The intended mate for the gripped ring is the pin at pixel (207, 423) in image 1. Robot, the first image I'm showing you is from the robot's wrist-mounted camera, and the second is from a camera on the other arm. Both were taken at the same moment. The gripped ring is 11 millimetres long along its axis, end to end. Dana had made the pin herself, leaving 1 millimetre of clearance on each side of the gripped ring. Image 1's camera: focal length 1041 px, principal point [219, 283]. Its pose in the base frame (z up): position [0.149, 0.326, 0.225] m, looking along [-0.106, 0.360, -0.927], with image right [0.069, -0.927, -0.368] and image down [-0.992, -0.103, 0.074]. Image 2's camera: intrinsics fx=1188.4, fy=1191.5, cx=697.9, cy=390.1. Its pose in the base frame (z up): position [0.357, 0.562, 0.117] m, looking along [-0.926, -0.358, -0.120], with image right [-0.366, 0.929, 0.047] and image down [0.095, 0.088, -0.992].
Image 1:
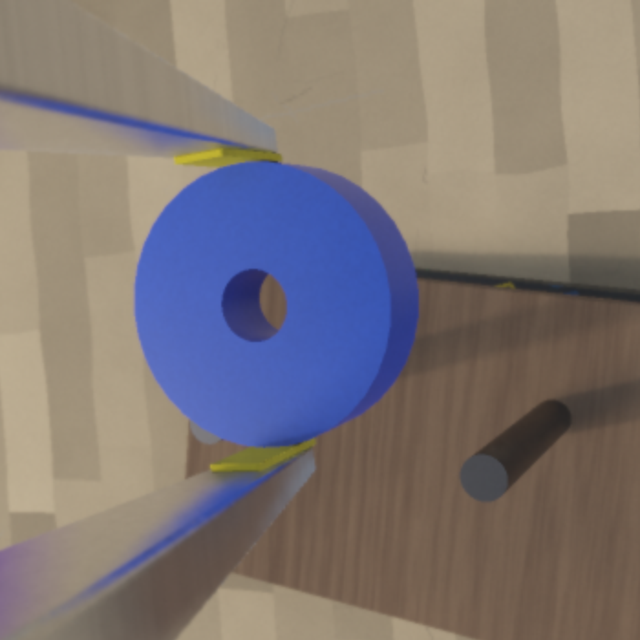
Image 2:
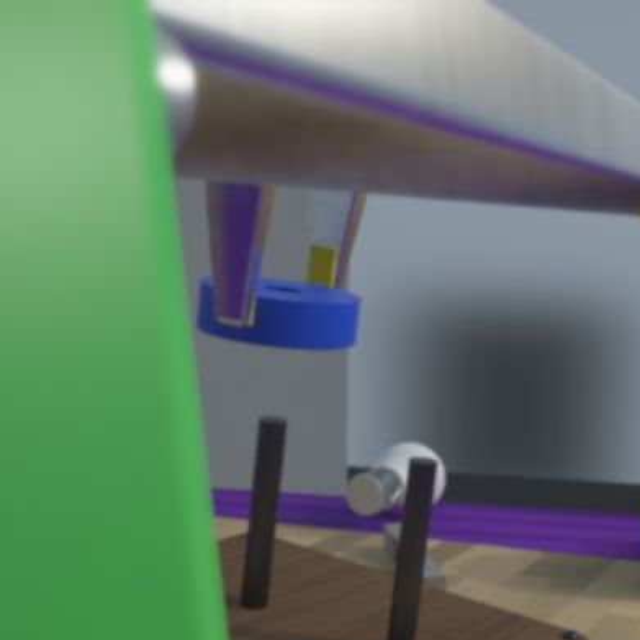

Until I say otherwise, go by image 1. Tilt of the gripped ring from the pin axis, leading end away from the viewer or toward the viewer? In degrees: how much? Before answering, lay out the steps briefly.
Leading end at [290, 299]
10 mm back along its center line: [257, 304]
If it were straight, that would be at [257, 304]
The difference has a component of 0.0 px toward the viewer
At about 7.1 px/mm, that's 0.0 / 7.1 = 0.0 mm
Its rear end leans asin(0.0 / 10) = 0° that way
Final answer: 0°
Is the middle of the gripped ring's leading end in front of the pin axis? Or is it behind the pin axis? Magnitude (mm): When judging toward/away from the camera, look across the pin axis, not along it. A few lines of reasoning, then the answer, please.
Image 1: leading end at [290, 299], pin at [207, 423]
Image 2: leading end at [277, 334], pin at [423, 460]
Let g be the gap along the axis, d the offset away from image 1's camera, and s the offset downward in image 1
s ≈ -14.5 mm
In image 1 it looks -16.0 mm out along the axis: 0.52 g + 0.85 d + 0.07 s = -16.0
In image 2 it looks 25.7 mm out along the axis: 0.97 g - 0.04 d + 0.25 s = 25.7
Solving: g = 28.8 mm, d = -35.2 mm
Final answer: 35.2 mm in front
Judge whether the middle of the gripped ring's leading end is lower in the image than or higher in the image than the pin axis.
higher
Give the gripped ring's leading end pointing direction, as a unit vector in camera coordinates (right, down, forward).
[0.48, -0.06, 0.88]
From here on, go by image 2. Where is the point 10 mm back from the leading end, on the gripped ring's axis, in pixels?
[281, 292]
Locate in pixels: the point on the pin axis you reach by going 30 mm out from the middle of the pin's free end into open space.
[438, 344]
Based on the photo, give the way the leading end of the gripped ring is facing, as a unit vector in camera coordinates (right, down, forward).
[-0.16, 0.97, 0.16]
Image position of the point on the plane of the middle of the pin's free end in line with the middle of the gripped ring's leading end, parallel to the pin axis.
[265, 451]
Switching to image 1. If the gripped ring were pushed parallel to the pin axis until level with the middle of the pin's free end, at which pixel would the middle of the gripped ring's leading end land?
[366, 285]
